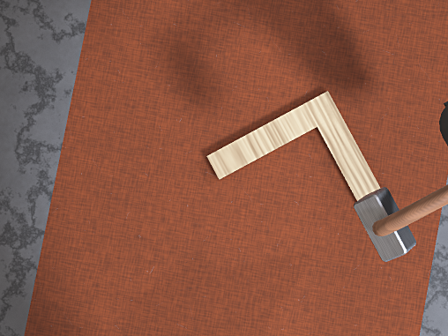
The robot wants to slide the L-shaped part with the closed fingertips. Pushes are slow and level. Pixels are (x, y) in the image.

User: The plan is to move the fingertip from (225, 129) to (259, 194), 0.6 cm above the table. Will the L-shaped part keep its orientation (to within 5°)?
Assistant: No
